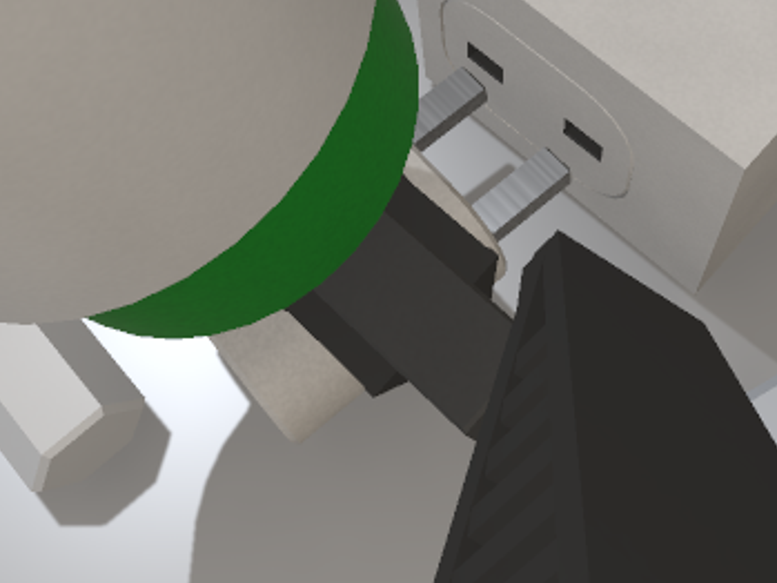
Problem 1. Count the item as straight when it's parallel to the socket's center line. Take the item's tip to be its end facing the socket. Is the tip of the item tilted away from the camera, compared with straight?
No
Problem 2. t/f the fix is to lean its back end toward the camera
true
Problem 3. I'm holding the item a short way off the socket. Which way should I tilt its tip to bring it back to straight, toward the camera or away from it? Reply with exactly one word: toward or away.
away
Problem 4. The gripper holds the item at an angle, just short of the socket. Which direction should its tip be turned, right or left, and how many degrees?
Left, 7 degrees
